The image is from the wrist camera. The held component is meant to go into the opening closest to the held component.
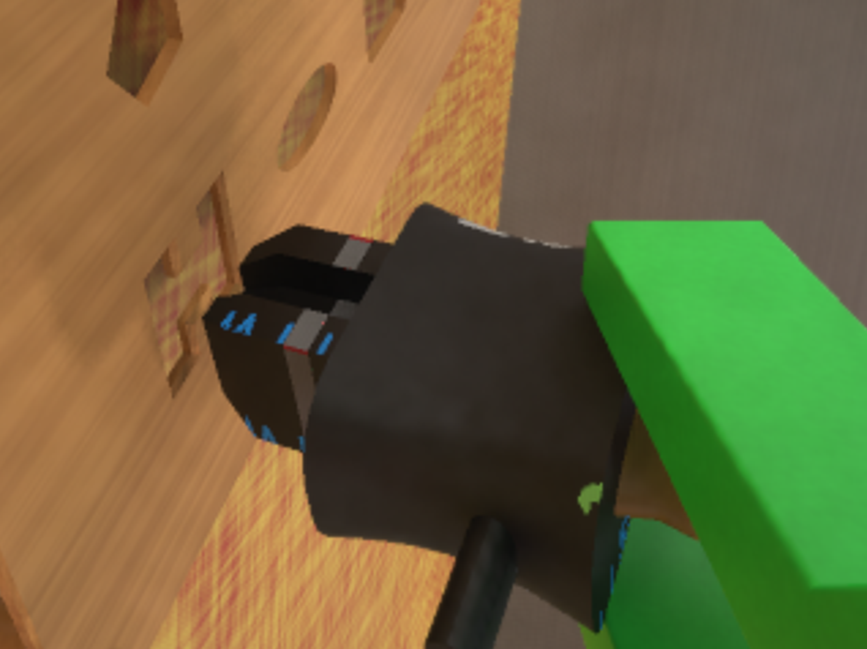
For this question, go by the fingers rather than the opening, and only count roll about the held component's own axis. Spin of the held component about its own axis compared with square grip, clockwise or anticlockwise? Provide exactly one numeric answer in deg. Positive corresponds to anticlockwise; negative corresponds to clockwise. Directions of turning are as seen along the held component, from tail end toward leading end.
13.6
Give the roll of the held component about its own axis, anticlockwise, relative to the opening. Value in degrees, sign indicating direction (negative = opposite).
-0.2
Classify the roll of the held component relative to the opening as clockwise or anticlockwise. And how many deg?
Clockwise, 0.2°
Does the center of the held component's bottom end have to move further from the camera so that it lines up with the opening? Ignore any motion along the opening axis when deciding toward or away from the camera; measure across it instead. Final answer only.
No
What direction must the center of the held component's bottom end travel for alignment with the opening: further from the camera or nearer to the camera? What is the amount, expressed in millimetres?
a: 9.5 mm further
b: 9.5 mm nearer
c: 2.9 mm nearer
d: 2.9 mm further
c
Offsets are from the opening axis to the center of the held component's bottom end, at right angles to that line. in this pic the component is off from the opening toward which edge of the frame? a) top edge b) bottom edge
b
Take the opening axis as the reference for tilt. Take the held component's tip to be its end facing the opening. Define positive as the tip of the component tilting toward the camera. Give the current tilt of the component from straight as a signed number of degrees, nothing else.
-5.0
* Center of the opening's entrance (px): (198, 283)
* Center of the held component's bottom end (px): (237, 318)
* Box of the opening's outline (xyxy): [151, 181, 238, 388]
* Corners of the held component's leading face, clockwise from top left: (252, 246), (269, 319), (222, 392), (201, 317)
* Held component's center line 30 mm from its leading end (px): (544, 400)
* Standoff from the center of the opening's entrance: 3.7 mm
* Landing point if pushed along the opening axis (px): (204, 309)
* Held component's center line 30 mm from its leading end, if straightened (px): (549, 399)
